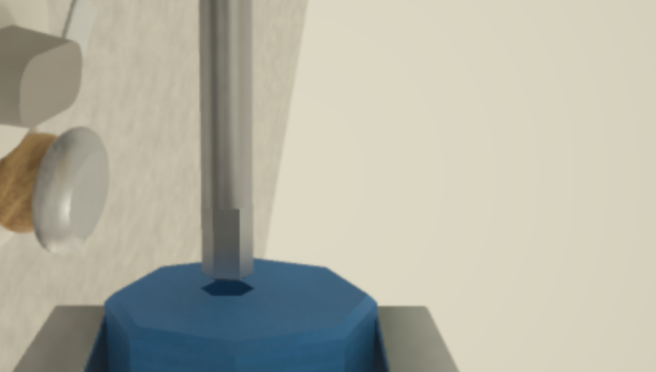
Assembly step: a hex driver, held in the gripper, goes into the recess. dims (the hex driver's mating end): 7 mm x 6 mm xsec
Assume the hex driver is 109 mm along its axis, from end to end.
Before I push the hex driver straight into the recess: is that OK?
Yes. It's lined up and straight, so slide it straight in.

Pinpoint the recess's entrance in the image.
(227, 288)

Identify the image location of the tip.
(227, 274)

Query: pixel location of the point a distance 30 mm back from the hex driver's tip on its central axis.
(226, 52)

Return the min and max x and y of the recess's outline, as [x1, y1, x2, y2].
[202, 280, 253, 296]

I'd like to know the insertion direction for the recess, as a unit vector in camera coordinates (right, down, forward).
[-0.01, 0.98, 0.20]

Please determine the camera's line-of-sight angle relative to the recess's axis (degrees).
71.3°

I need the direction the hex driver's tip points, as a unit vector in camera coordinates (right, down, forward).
[-0.01, 0.98, 0.20]

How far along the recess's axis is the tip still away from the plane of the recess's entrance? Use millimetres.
1.9 mm

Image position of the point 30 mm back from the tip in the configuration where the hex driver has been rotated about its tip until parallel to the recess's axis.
(226, 52)

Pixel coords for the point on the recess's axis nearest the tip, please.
(227, 274)

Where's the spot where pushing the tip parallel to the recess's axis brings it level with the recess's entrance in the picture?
(227, 288)
